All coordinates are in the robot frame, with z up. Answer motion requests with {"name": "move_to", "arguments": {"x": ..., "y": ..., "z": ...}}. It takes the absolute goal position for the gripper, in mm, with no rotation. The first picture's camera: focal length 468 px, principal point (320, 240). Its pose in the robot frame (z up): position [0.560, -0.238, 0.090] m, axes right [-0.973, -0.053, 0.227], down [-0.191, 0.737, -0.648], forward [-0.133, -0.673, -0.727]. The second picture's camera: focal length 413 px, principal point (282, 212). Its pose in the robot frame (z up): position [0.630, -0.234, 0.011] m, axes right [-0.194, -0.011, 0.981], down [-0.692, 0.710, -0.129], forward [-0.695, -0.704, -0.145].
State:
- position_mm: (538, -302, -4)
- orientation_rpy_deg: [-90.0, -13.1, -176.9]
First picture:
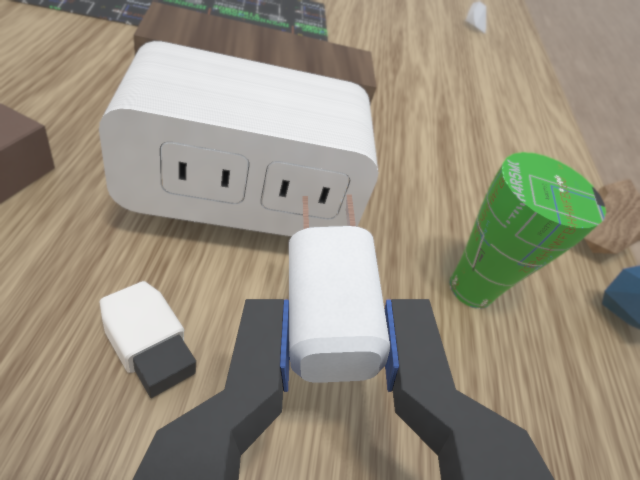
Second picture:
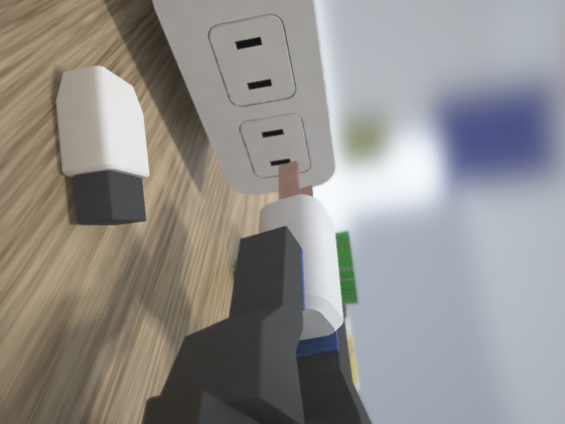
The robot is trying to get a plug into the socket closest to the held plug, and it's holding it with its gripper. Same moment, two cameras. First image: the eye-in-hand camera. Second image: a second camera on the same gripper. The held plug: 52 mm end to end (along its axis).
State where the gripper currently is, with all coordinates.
(538, -302, -4)
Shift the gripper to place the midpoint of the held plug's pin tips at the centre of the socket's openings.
{"name": "move_to", "arguments": {"x": 544, "y": -310, "z": -9}}
